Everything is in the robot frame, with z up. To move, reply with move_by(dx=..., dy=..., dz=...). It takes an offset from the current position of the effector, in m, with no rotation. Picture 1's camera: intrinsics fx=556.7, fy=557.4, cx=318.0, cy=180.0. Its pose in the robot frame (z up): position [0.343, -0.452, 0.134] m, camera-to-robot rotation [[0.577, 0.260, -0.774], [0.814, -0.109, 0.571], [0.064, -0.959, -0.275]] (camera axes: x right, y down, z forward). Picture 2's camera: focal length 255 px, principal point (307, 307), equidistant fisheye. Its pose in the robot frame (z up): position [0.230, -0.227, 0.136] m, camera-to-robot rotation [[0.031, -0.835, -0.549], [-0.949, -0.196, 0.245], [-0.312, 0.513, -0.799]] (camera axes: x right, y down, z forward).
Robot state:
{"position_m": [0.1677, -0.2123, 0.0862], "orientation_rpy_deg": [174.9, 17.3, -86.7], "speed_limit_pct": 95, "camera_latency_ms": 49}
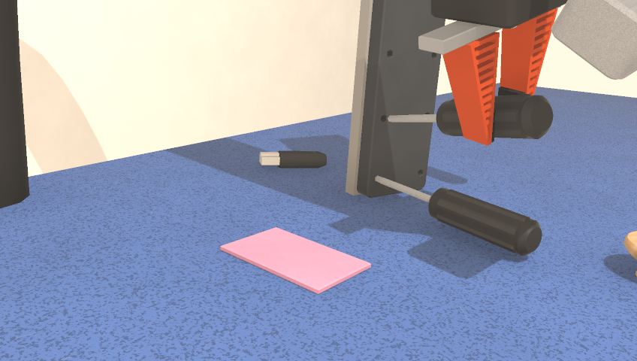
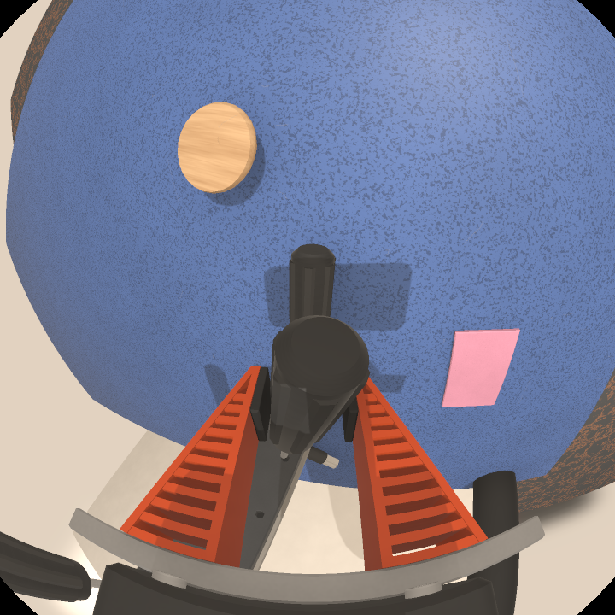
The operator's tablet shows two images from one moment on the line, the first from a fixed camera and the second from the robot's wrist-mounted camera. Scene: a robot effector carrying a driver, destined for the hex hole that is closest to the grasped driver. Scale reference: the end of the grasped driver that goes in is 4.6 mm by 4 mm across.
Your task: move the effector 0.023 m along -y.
move_by(dx=0.0000, dy=-0.0230, dz=0.0000)
